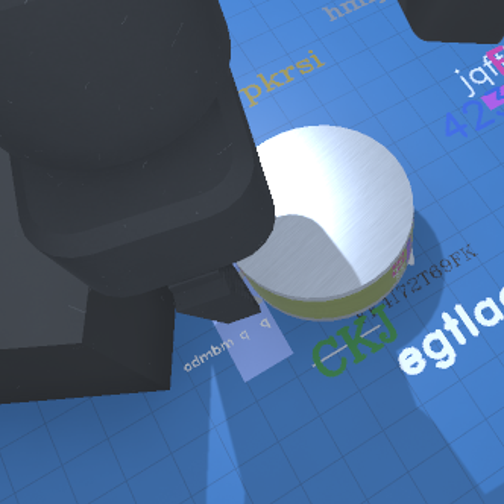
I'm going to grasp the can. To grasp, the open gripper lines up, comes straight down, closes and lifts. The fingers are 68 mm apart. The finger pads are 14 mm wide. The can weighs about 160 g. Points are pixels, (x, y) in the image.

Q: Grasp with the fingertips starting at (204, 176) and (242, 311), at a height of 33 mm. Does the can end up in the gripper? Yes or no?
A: No
